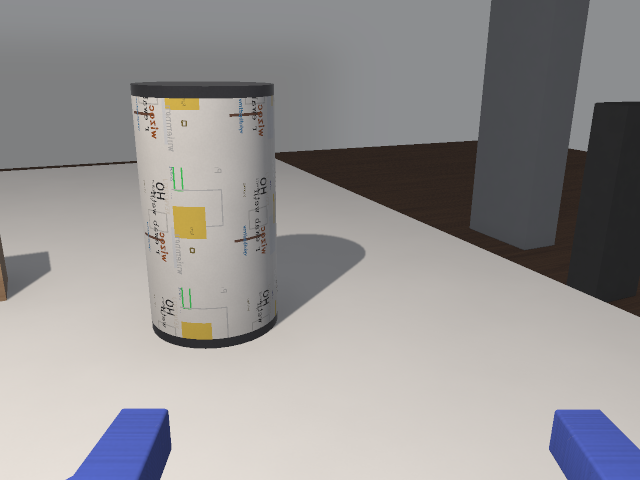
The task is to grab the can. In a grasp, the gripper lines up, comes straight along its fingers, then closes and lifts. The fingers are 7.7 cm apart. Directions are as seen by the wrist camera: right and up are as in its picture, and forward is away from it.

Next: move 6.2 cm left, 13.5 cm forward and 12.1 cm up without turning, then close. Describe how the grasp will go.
The fingers miss it, and close on air.

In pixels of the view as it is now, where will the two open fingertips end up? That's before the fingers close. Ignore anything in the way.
(112, 55) and (285, 56)

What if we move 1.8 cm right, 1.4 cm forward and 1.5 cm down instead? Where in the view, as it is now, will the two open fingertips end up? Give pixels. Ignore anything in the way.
(267, 475) and (607, 475)

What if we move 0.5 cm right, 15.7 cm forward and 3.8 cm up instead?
(267, 240) and (425, 241)
